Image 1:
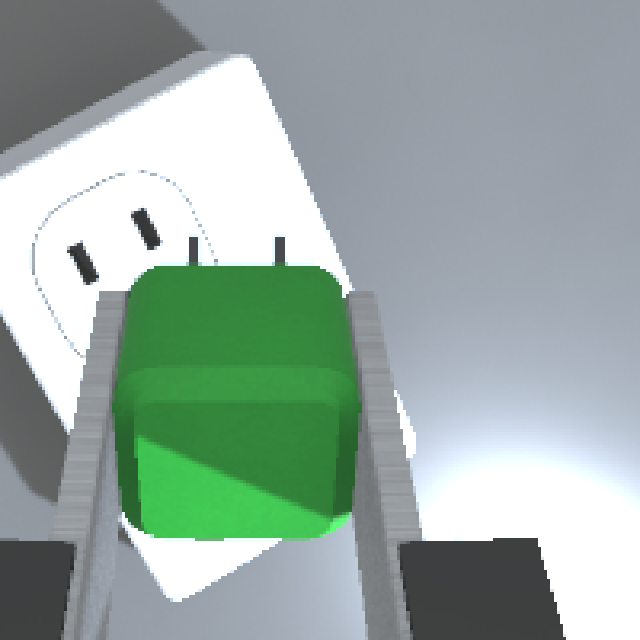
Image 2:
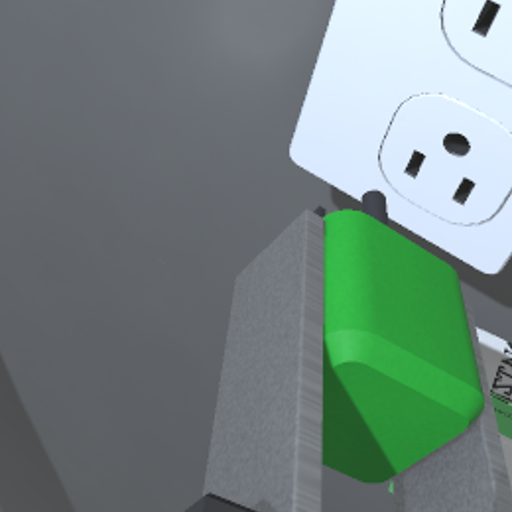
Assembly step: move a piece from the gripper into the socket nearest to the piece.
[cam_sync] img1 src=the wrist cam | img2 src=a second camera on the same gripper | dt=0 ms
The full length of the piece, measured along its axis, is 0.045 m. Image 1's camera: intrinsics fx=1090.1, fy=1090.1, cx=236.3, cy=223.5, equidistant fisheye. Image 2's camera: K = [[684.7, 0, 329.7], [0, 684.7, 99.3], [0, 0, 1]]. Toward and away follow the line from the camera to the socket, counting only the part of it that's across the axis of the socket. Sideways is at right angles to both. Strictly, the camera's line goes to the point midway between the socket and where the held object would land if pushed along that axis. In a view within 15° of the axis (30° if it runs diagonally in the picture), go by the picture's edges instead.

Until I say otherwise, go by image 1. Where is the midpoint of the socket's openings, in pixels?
(127, 271)

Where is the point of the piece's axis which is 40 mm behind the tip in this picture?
(236, 449)

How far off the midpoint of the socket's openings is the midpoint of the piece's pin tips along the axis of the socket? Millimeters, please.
29.1 mm

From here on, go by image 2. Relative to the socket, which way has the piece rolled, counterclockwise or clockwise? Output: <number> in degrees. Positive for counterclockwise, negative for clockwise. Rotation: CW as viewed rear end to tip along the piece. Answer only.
-22.1

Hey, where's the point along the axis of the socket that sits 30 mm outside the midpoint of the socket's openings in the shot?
(397, 247)

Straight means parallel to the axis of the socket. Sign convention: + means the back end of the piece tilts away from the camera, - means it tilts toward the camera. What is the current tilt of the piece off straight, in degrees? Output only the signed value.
-10.4

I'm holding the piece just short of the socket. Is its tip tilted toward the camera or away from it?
Away from the camera.

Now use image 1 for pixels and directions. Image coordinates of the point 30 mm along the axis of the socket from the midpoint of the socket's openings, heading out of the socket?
(178, 313)

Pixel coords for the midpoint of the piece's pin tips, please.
(236, 281)

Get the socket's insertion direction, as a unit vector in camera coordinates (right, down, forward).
[-0.35, -0.17, 0.92]

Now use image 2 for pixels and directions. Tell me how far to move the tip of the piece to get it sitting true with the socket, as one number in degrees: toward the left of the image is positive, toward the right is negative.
-24.6°

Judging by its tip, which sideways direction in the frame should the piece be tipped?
Right

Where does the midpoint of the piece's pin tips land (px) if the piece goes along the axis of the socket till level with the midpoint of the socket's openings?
(407, 138)

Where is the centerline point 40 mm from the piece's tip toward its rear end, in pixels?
(362, 398)

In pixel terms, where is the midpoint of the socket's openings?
(446, 162)

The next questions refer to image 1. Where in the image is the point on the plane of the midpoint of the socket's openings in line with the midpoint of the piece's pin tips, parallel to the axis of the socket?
(180, 245)

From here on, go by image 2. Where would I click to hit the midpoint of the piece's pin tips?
(354, 215)

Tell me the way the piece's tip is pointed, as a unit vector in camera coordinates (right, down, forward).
[0.00, -0.54, 0.84]
